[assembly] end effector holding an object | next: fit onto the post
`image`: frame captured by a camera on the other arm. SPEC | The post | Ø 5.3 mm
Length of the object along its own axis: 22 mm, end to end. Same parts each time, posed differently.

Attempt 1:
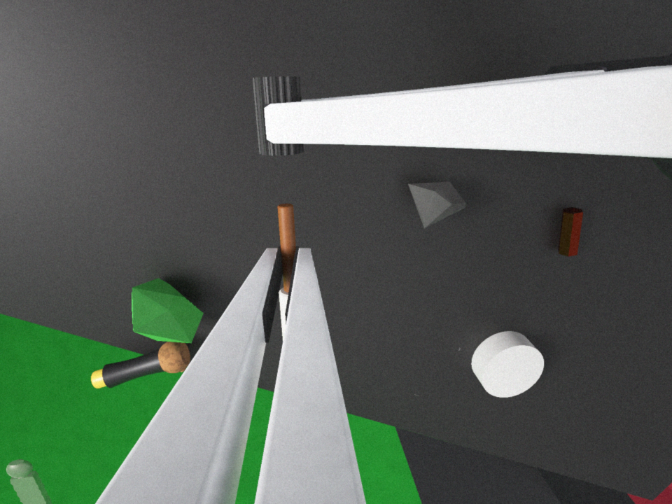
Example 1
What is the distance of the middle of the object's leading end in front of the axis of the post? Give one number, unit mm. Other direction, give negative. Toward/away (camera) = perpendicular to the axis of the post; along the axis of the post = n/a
0.0
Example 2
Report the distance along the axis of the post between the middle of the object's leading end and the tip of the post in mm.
17.5 mm

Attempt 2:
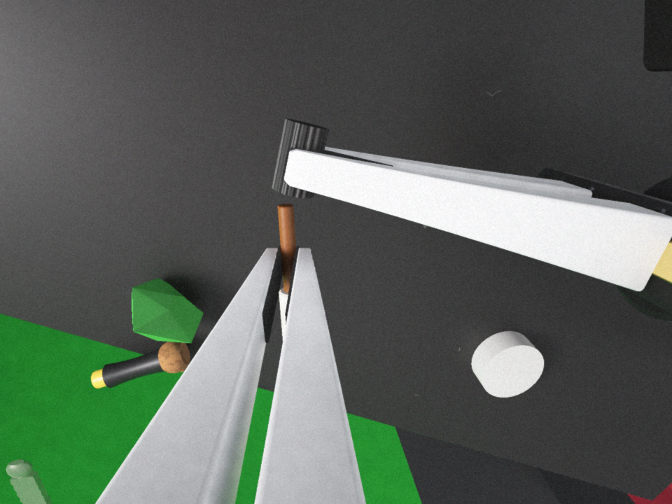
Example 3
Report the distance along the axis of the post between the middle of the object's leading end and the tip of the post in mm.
4.4 mm

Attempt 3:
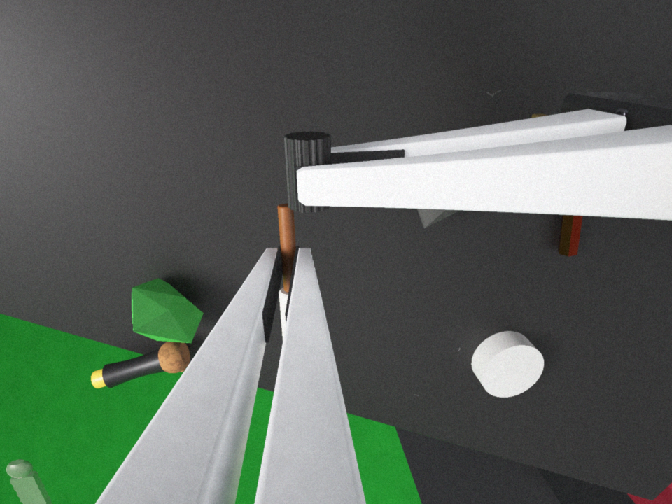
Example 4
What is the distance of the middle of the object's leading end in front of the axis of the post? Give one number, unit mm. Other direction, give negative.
4.6
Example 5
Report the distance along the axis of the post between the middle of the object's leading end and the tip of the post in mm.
0.8 mm

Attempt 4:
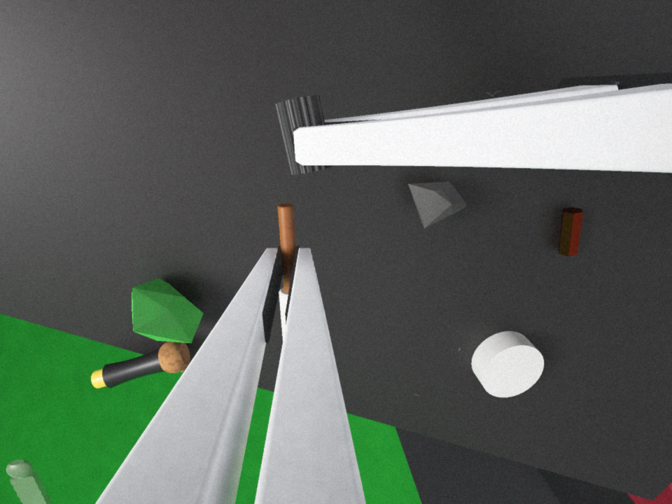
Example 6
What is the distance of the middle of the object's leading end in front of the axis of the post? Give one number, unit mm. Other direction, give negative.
-0.9
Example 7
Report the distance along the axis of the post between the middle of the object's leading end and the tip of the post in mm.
11.3 mm
